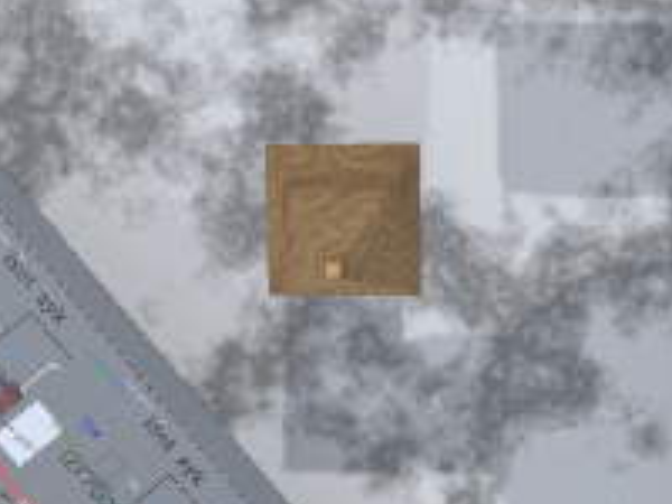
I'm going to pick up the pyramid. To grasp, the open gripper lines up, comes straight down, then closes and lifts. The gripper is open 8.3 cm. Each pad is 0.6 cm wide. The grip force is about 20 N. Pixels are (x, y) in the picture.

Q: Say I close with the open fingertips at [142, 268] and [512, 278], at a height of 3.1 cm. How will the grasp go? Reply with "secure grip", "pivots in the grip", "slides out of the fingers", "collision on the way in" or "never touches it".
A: secure grip
